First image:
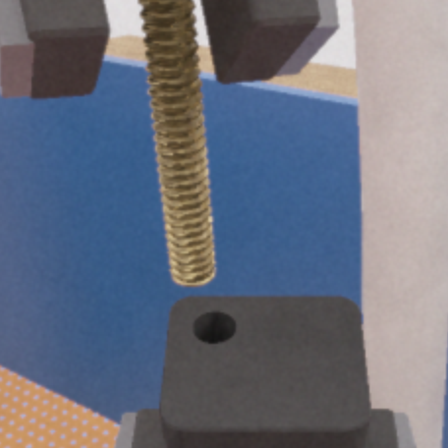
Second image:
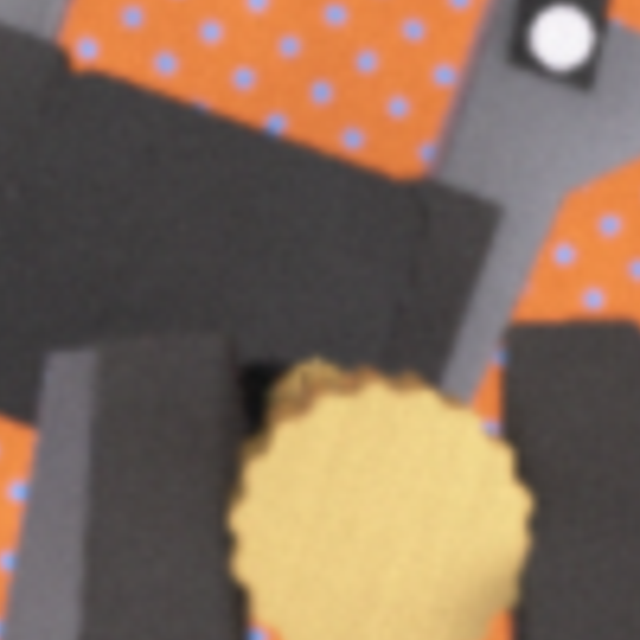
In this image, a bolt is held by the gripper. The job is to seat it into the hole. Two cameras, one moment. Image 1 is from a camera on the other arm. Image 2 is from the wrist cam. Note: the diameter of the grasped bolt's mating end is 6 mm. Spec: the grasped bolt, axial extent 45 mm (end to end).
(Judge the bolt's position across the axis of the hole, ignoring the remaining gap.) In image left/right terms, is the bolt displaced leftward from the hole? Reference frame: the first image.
Yes
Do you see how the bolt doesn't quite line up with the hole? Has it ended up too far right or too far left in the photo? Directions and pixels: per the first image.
It's ended up too far left.
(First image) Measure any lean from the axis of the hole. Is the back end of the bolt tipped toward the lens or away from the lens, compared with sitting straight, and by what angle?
Away from the lens, 7°
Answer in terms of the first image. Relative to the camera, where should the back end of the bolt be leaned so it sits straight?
Toward the camera
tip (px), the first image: [193, 274]
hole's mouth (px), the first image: [214, 327]
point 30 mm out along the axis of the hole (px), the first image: [200, 144]
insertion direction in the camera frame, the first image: [0.00, 0.61, 0.79]
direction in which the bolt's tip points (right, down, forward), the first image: [0.01, 0.70, 0.72]
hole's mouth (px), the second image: [267, 406]
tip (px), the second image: [316, 405]
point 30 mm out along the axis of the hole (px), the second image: [308, 416]
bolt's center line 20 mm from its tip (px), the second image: [340, 453]
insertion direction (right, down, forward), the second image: [-0.13, -0.04, 0.99]
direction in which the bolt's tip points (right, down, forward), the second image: [-0.10, -0.15, 0.98]
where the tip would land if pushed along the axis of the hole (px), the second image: [300, 402]
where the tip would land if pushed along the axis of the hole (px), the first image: [199, 332]
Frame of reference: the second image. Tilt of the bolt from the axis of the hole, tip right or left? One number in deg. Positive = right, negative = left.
2
